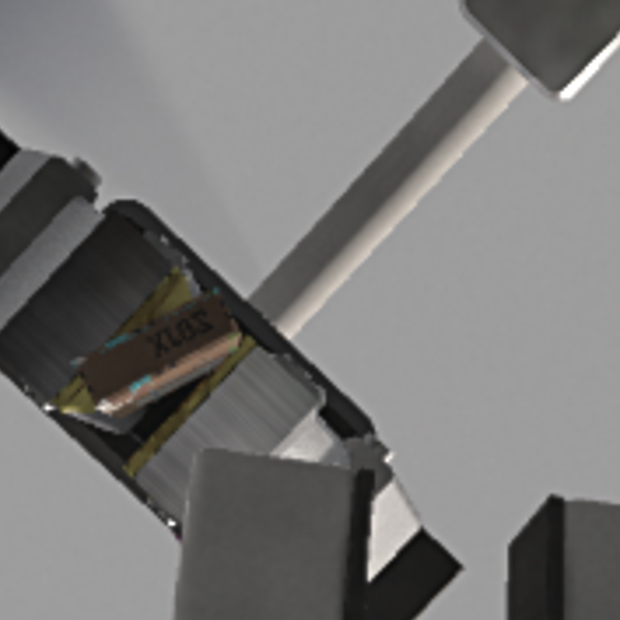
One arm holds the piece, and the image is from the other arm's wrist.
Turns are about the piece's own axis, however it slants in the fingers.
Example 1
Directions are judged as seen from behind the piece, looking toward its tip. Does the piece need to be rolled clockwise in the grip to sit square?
yes
